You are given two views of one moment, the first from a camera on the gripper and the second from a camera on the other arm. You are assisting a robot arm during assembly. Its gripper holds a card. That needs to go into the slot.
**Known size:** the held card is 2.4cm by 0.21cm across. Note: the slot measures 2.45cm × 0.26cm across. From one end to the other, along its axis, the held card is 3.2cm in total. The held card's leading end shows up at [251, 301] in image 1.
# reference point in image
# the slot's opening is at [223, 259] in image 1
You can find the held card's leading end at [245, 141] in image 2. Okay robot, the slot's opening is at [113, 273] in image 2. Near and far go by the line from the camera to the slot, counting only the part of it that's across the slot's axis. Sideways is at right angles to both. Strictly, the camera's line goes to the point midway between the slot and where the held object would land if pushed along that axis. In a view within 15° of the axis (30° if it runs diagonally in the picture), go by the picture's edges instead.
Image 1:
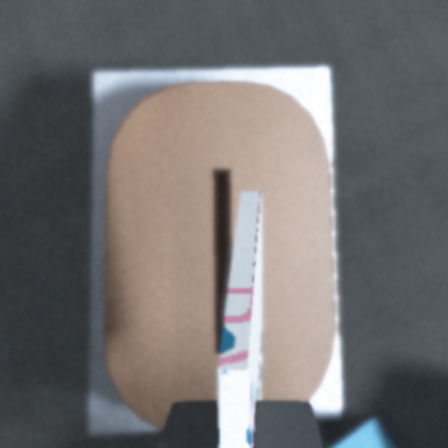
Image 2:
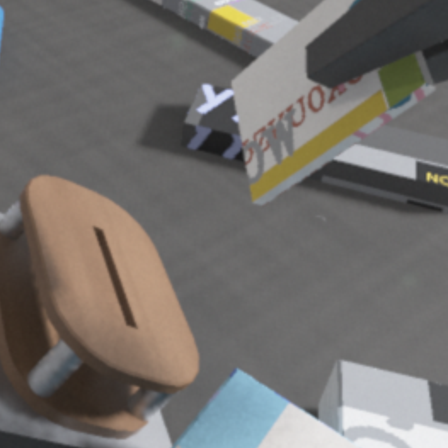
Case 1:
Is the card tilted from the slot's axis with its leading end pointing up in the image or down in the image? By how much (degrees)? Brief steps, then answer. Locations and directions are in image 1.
Leading end at [251, 301]
20 mm back along its center line: [242, 422]
If it were straight, that would be at [273, 335]
The difference has a component of 90.3 px down in the image
At about 12.85 px/mm, that's 90.3 / 12.85 = 7.0 mm
Its tail end leans asin(7.0 / 20) = 20° that way, so its leading end points up in the image
Answer: Up, 20 deg
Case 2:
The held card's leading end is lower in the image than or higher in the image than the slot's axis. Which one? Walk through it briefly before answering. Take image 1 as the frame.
Leading end at [251, 301], slot at [223, 259]
Gap along the axis ≈ 34.1 mm
Pushed straight in, it lands at [229, 266]
Its miss has a component of 7.0 px down in the image
Scale that way ≈ 7.58 px/mm
Offset = 7.0 / 7.58 = 0.9 mm
Answer: Lower
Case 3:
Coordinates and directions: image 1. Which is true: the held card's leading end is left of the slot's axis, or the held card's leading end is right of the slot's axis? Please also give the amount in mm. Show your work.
Leading end at [251, 301], slot at [223, 259]
Gap along the axis ≈ 34.1 mm
Pushed straight in, it lands at [229, 266]
Its miss has a component of 6.2 px right
Scale that way ≈ 7.2 px/mm
Offset = 6.2 / 7.2 = 0.9 mm
Answer: Right, 0.9 mm
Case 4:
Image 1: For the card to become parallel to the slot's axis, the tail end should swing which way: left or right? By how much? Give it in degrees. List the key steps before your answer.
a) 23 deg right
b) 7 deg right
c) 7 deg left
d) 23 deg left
Leading end at [251, 301]
20 mm back along its center line: [242, 422]
If it were straight, that would be at [273, 335]
The difference has a component of 29.0 px left
At about 11.85 px/mm, that's 29.0 / 11.85 = 2.4 mm
Its tail end leans asin(2.4 / 20) = 7° that way, so its leading end points right
Answer: b
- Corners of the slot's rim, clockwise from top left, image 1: [212, 168], [231, 168], [233, 353], [214, 354]
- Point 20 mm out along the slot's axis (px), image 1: [233, 276]
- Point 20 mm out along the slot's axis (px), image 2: [184, 196]
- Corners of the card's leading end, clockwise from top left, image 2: [230, 82], [240, 86], [262, 206], [251, 203]
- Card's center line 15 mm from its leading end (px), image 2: [312, 89]
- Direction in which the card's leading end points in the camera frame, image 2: [-0.52, 0.52, 0.68]
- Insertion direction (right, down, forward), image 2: [-0.59, 0.72, 0.37]
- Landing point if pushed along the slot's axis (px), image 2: [118, 279]
